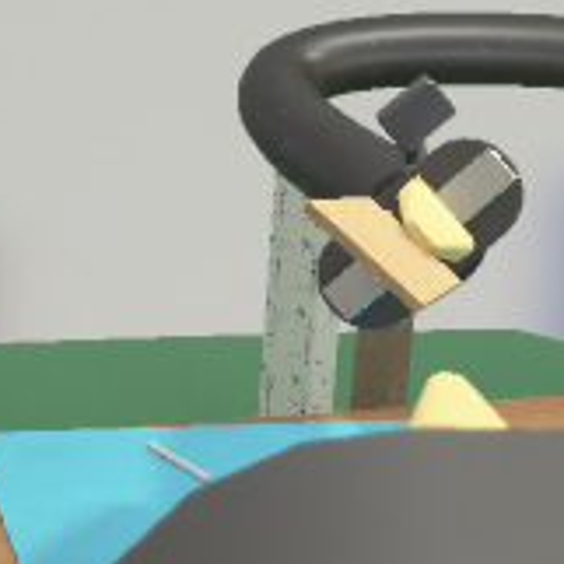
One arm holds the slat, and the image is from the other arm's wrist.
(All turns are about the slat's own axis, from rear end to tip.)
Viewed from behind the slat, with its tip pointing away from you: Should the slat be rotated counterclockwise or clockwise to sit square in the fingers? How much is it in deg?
7.7° counterclockwise

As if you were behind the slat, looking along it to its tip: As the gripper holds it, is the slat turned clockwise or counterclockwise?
Clockwise

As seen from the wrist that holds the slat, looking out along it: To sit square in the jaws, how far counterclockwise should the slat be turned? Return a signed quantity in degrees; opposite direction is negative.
+7.7

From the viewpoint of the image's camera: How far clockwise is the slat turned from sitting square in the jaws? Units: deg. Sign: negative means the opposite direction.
-7.7
